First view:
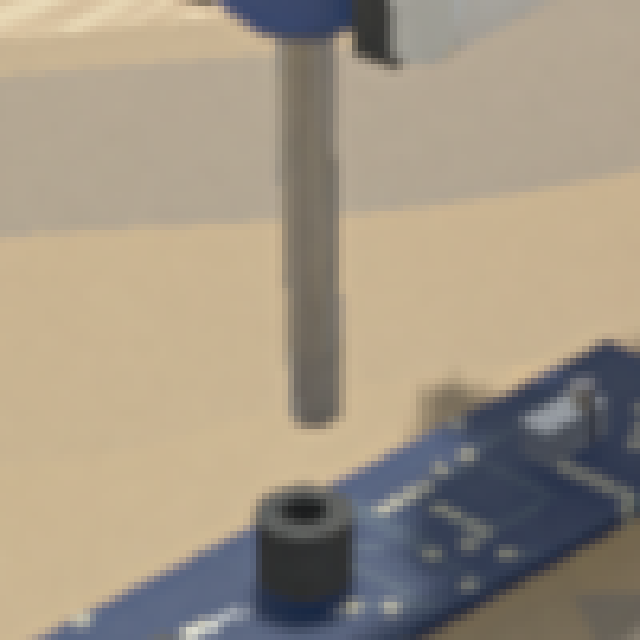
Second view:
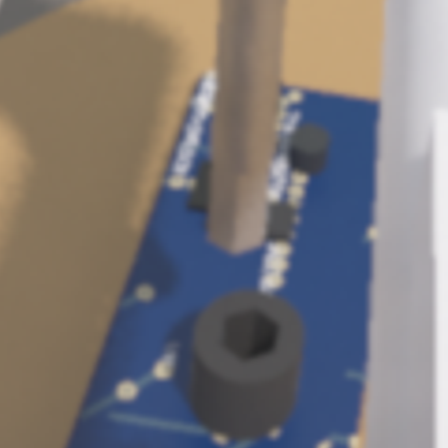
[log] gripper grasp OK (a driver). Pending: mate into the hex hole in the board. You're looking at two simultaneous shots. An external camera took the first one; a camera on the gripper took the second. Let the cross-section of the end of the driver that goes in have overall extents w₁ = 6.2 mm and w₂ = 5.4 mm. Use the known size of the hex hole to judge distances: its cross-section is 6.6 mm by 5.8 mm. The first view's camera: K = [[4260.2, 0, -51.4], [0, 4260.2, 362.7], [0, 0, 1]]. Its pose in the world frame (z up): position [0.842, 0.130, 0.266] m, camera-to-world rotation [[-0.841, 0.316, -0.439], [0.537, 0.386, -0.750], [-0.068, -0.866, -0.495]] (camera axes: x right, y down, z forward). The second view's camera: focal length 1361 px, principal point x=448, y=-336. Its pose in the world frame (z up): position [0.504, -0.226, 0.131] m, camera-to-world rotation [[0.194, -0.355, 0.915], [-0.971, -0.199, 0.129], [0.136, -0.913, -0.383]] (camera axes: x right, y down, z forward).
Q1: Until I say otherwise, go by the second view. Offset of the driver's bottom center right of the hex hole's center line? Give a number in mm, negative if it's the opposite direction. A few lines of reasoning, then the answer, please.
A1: Bottom at x=237, y=233, hex hole at x=249, y=334
Gap along the axis ≈ 13.2 mm
Pushed straight in, it lands at x=227, y=330
Its miss has a component of 22.7 px left
Scale that way ≈ 9.81 px/mm
Offset = 22.7 / 9.81 = 2.3 mm
Answer: -2.3

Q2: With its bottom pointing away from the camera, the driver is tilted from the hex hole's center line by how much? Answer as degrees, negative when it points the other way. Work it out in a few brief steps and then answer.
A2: If it were straight, the driver would be seen about 44° from end-on
It's seen about 46° from end-on
Its rear end leans 46 - 44 = 2° farther from the camera, so its bottom points closer to the camera
Answer: -2

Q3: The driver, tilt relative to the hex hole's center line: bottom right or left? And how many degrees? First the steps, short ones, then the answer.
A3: Bottom at x=237, y=233
20 mm back along its center line: x=248, y=67
If it were straight, that would be at x=253, y=71
The difference has a component of 5.8 px left
At about 10.77 px/mm, that's 5.8 / 10.77 = 0.5 mm
Its rear end leans asin(0.5 / 20) = 1° that way, so its bottom points right
Answer: right, 1°

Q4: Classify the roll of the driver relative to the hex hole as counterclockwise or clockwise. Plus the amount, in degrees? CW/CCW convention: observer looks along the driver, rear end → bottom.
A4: counterclockwise, 5°
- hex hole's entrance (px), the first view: x=304, y=510
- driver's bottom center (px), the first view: x=315, y=417
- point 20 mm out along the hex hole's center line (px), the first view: x=299, y=356
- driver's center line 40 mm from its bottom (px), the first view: x=306, y=98
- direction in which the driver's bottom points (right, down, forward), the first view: [0.07, 0.85, 0.53]
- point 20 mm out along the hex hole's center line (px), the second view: x=266, y=184
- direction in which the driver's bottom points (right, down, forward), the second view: [-0.11, 0.93, 0.36]
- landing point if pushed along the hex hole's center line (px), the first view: x=318, y=518
